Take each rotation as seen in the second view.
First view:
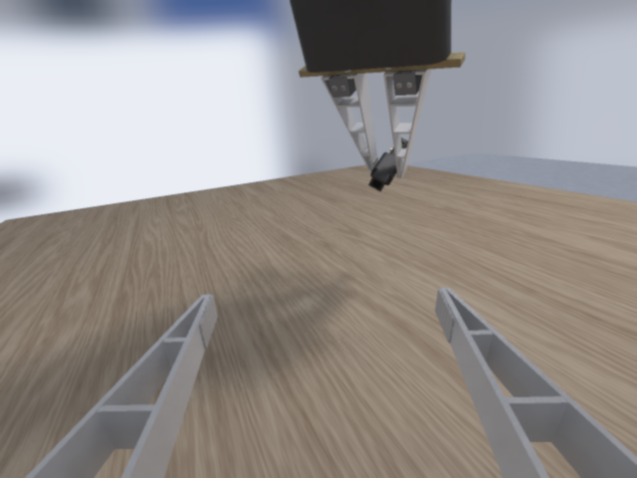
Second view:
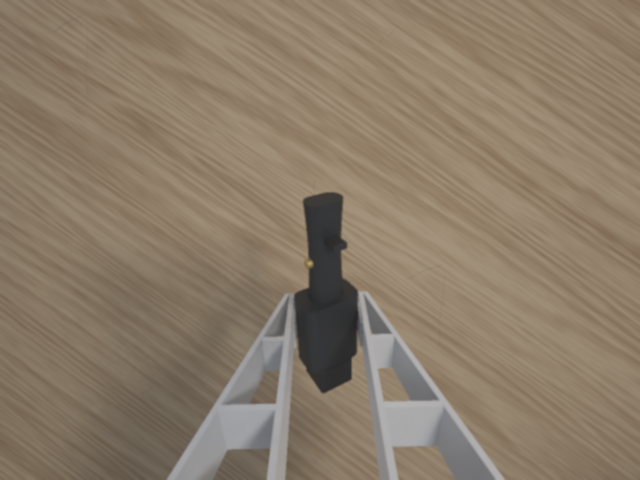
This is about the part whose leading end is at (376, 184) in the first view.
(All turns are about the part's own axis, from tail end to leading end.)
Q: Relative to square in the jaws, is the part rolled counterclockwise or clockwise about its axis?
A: Counterclockwise
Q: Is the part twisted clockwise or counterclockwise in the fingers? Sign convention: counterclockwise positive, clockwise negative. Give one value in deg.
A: 29
